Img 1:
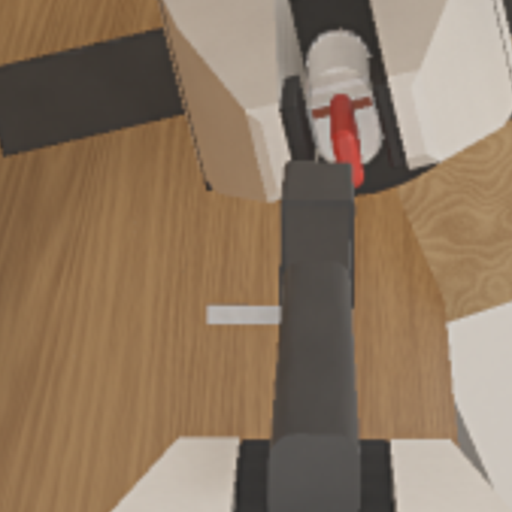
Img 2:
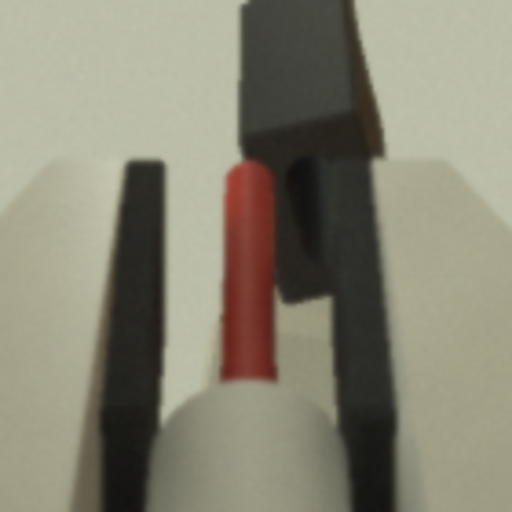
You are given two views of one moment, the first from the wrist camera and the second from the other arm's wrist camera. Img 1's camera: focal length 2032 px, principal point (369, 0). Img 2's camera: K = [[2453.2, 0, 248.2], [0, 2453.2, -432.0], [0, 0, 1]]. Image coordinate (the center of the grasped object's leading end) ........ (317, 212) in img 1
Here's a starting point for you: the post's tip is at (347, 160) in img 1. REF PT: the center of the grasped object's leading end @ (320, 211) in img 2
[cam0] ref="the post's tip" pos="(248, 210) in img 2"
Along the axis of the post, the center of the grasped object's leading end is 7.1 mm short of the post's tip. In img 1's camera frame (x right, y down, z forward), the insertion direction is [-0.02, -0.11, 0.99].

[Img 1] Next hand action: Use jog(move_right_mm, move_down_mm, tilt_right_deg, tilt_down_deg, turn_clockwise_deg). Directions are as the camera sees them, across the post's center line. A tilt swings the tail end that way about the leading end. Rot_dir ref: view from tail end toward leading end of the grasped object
jog(3.4, -4.6, 0, 0, -14)
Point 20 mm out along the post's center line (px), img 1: (349, 195)
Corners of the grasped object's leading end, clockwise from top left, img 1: (284, 160), (352, 161), (351, 263), (283, 263)
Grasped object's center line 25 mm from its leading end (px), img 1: (317, 265)
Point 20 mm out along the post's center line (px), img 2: (248, 68)
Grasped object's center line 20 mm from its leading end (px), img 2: (311, 75)
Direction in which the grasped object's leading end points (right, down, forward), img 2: [0.00, 0.21, -0.98]
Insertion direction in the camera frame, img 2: [0.00, 0.21, -0.98]
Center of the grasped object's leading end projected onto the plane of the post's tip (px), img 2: (323, 268)
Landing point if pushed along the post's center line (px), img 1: (317, 199)

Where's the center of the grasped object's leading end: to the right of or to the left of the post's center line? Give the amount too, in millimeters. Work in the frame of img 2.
4.3 mm right

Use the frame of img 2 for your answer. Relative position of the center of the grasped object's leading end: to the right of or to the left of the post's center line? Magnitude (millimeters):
4.3 mm right
